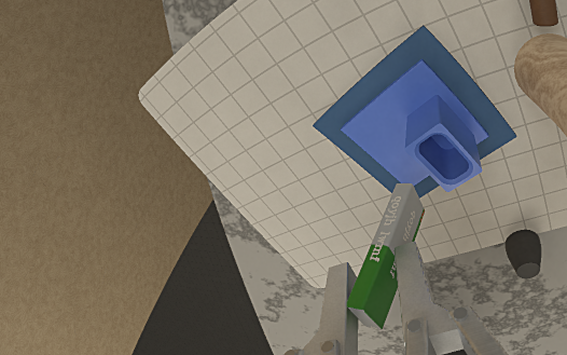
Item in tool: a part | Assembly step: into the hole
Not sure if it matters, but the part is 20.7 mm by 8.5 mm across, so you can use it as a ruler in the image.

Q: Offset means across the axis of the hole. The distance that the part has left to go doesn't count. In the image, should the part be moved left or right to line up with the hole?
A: Right
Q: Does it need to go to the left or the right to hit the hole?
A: right
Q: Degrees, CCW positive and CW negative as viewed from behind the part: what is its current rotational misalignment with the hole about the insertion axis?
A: -23.9°
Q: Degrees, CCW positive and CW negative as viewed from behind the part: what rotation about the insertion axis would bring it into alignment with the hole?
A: 23.9°
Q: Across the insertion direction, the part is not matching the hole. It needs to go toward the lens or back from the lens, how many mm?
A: Toward the lens, 5 mm.
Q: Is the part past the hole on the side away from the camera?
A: Yes
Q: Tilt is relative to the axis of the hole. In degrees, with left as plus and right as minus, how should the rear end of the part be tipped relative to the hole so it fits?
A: -15.5°
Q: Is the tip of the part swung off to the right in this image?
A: Yes.
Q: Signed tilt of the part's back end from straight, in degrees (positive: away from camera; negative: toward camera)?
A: +12.8°
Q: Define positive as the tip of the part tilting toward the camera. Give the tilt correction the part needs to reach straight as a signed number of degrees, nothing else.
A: -12.8
